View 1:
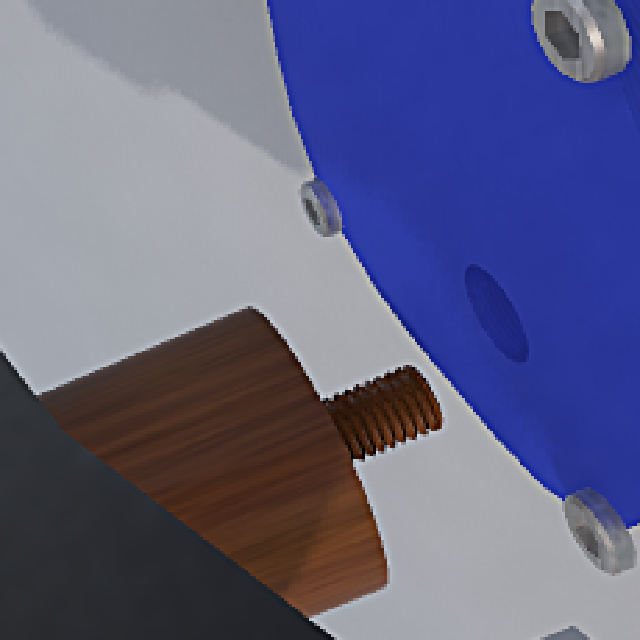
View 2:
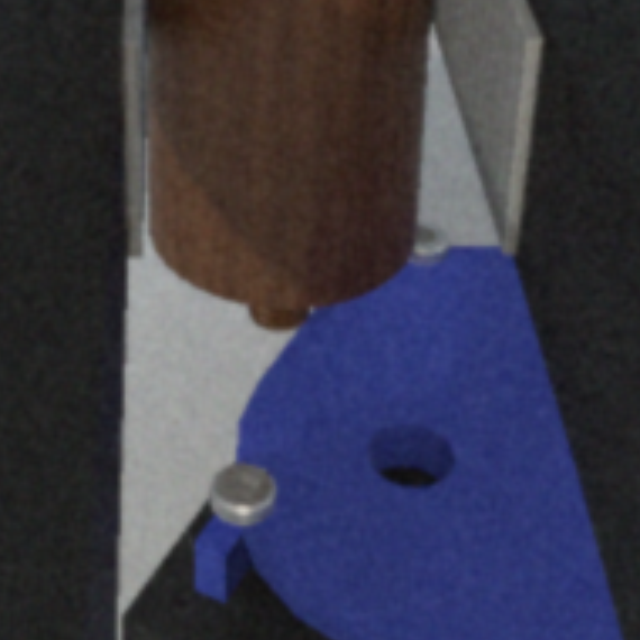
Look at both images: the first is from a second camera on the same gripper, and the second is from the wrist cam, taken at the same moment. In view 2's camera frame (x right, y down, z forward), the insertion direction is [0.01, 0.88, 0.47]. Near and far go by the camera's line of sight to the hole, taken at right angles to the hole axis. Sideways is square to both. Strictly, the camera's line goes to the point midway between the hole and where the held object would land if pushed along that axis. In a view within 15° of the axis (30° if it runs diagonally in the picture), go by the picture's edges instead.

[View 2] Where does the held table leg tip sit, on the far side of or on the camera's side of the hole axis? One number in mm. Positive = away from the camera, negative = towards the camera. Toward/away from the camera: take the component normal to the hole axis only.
15.1
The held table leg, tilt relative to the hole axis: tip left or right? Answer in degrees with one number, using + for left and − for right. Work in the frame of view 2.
0
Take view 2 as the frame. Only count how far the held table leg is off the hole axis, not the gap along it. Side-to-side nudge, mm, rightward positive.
12.6 mm
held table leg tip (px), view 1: (425, 395)
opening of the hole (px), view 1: (495, 313)
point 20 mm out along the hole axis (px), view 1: (239, 418)
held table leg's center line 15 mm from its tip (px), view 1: (263, 461)
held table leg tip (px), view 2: (278, 313)
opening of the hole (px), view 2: (410, 455)
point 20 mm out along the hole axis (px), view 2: (426, 270)
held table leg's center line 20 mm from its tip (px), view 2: (284, 138)
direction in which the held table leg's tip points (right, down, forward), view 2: [0.01, 0.88, 0.47]
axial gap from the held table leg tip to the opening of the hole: 1.8 mm
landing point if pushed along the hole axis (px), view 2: (278, 327)
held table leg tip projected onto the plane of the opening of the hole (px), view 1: (444, 387)
